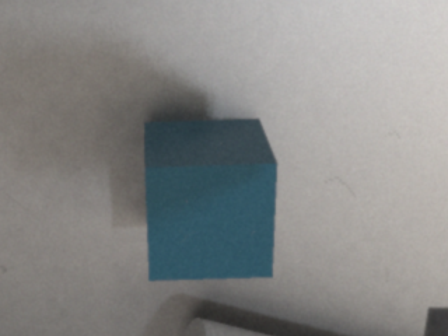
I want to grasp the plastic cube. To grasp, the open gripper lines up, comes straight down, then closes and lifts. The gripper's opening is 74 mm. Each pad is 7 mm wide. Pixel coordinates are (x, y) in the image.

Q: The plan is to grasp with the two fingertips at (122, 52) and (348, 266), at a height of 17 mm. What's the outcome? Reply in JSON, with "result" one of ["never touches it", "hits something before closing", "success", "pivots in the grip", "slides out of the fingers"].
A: {"result": "slides out of the fingers"}
